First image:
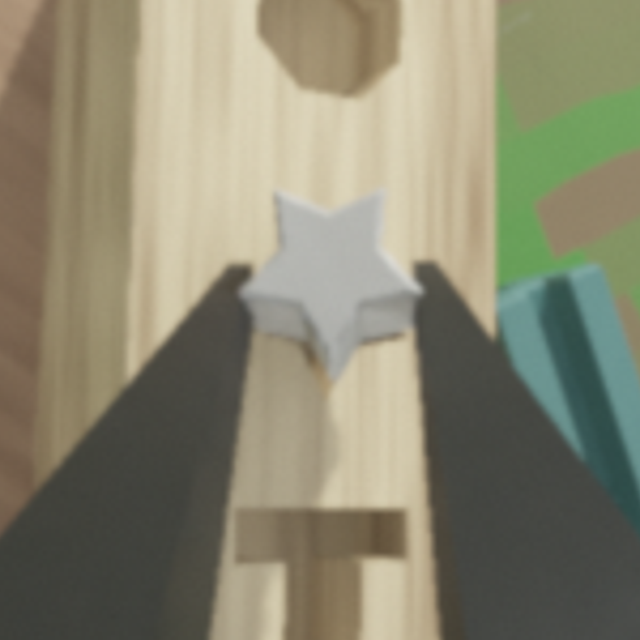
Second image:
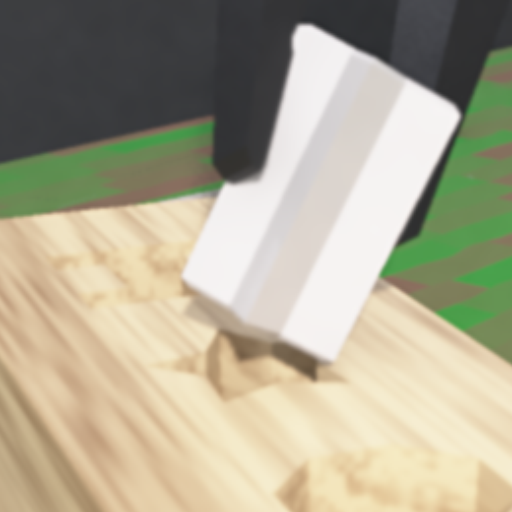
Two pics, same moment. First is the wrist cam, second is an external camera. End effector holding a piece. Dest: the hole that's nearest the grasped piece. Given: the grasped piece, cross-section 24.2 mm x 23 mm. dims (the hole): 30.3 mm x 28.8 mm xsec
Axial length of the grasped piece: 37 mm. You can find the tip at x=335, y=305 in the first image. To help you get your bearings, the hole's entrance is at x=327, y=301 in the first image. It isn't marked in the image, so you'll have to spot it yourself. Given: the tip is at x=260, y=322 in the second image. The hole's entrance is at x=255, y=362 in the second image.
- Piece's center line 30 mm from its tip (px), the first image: x=331, y=272
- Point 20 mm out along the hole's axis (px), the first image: x=391, y=287
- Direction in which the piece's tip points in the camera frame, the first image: [0.02, 0.18, 0.98]
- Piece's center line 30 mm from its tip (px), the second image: x=359, y=121
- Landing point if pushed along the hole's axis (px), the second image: x=261, y=358
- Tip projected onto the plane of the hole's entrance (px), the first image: x=319, y=308
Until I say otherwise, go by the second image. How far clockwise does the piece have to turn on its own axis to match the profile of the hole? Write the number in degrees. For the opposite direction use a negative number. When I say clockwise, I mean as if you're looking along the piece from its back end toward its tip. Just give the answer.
1
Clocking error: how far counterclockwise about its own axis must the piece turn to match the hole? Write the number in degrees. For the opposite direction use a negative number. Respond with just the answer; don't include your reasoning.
-1
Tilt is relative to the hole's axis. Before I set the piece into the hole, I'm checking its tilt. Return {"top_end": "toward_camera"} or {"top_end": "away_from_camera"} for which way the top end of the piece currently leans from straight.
{"top_end": "away_from_camera"}
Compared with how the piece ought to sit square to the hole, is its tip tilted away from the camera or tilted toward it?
Toward it
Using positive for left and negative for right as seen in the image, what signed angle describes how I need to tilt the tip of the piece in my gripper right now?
-28°
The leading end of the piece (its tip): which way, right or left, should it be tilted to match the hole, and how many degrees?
Right, 28°
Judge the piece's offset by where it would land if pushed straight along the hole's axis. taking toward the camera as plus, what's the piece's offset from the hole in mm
-2 mm
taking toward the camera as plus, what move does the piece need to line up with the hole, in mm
+2 mm
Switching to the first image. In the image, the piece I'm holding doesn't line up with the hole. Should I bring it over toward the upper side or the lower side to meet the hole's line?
upper
